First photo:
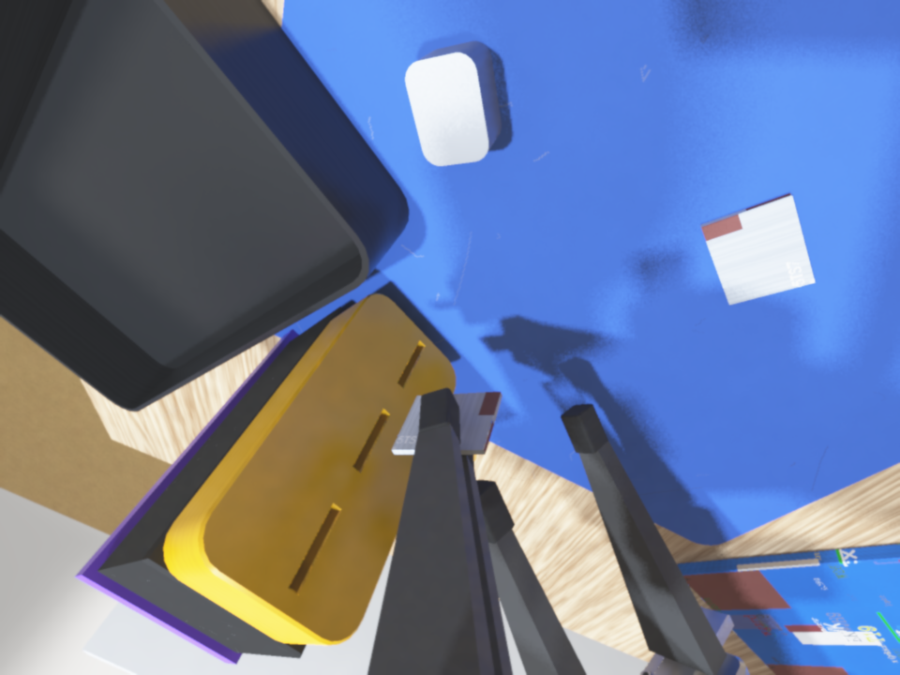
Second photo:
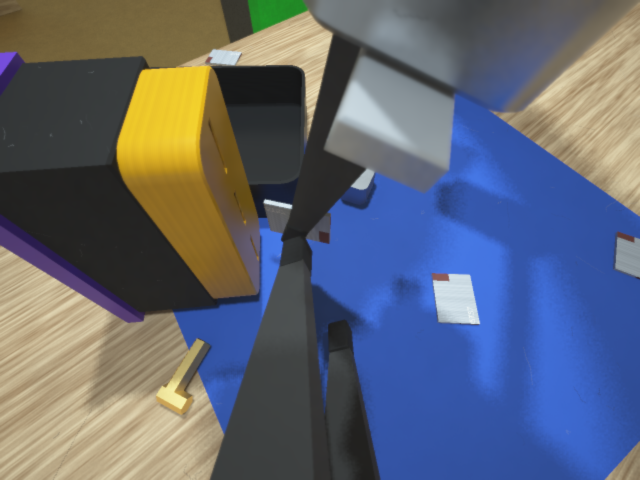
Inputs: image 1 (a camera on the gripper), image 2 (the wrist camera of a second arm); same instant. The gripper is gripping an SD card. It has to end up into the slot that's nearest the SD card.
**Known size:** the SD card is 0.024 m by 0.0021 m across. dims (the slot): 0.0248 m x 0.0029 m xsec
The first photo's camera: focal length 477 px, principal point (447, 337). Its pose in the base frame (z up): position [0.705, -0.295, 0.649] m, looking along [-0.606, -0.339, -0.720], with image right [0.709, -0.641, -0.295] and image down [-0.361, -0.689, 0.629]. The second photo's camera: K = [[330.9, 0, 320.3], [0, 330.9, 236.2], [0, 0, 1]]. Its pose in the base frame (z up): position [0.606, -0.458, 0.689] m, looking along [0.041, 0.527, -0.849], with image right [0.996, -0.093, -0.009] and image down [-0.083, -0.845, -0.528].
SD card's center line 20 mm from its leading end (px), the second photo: (306, 224)
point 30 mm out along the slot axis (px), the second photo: (301, 203)
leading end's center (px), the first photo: (405, 423)
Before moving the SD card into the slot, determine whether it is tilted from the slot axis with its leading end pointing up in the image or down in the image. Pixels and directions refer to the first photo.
up
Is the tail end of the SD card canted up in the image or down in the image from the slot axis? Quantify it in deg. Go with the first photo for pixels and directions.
16.2° down
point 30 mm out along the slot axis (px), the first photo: (432, 416)
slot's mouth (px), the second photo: (240, 208)
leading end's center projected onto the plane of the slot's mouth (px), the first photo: (382, 432)
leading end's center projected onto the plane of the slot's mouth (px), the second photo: (242, 218)
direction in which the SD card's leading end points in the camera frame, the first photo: [-0.89, 0.10, 0.45]
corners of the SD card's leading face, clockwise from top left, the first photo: (416, 395), (418, 400), (393, 454), (391, 449)
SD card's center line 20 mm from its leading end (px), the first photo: (458, 422)
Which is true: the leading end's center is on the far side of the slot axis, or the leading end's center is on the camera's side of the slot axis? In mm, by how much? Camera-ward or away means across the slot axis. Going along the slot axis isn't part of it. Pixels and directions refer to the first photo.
5.3 mm to the far side
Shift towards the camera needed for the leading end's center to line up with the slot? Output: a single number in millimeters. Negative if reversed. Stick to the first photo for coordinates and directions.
5.3
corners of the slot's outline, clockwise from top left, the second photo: (234, 189), (245, 220), (245, 225), (234, 194)
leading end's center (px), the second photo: (267, 216)
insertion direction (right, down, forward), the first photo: [-0.71, 0.36, 0.61]
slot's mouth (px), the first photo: (372, 439)
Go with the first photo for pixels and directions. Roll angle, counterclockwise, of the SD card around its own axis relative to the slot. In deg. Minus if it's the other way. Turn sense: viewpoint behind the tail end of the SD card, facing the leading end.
0.0
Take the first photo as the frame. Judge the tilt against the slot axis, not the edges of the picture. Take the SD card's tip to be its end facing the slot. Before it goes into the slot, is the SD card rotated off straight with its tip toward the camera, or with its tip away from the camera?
It's rotated with its tip toward the camera.
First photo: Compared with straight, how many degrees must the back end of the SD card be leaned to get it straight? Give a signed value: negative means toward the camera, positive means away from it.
-12.1°
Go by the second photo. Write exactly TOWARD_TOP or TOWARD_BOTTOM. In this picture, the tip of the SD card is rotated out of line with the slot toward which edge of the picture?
TOWARD_TOP
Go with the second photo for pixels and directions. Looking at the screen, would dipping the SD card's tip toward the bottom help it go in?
Yes
